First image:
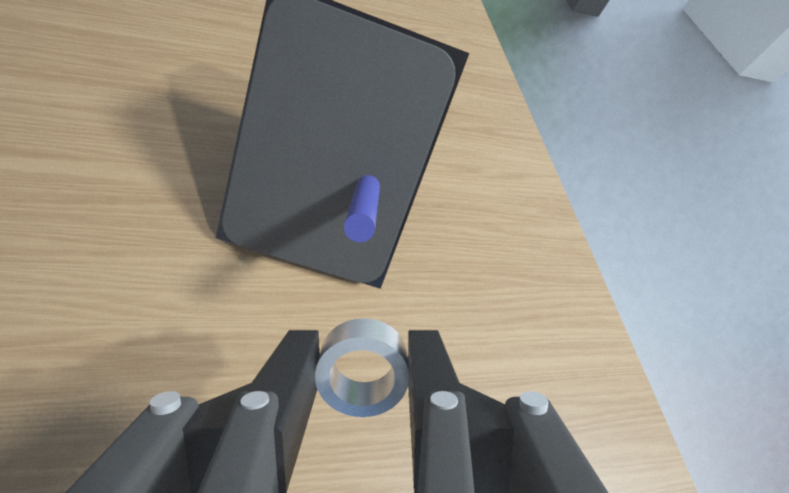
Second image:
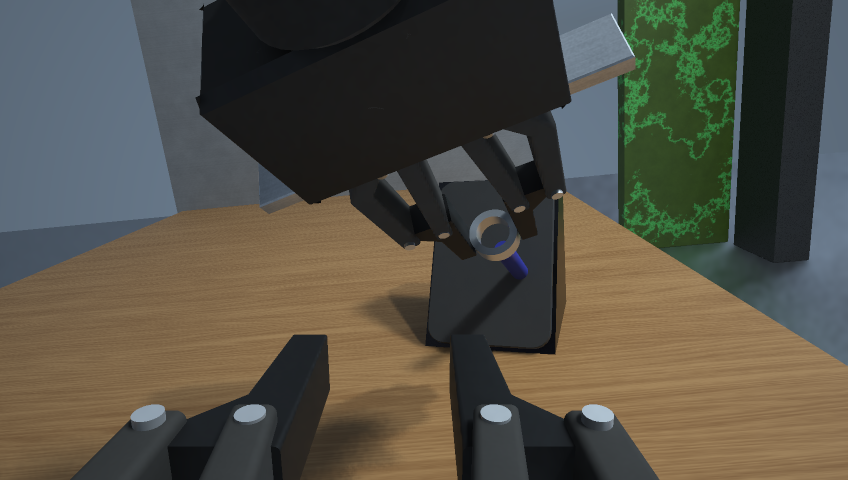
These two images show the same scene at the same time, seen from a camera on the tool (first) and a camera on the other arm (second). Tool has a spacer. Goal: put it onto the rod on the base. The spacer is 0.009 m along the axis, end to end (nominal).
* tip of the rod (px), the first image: (359, 227)
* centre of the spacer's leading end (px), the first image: (364, 356)
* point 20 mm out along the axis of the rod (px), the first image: (355, 249)
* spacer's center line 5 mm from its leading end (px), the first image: (363, 368)
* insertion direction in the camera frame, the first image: [0.00, -0.38, 0.92]
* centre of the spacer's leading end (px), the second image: (497, 238)
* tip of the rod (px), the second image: (503, 249)
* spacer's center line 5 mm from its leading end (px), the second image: (494, 235)
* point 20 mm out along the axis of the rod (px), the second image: (496, 240)
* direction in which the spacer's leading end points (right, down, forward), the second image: [0.33, 0.33, 0.89]
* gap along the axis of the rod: 59.0 mm
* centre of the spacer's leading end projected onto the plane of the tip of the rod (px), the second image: (518, 267)
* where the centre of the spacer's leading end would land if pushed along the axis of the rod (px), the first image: (373, 260)
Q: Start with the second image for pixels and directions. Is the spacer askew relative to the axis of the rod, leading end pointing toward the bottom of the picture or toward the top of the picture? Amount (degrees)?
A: down, 3.4°
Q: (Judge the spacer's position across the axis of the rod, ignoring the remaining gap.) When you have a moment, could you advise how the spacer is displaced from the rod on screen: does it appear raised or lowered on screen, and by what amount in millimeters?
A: Lowered, 11.1 mm
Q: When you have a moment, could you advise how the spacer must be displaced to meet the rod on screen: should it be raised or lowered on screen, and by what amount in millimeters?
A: Raised, 11.1 mm
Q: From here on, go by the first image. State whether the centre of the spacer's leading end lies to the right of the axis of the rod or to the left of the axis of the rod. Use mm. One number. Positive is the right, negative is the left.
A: 6.9
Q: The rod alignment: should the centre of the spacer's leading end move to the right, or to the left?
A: left
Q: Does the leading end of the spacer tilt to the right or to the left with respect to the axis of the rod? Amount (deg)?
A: left, 0.4°
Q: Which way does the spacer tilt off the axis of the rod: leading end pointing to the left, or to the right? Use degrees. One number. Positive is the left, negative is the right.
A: 0.4
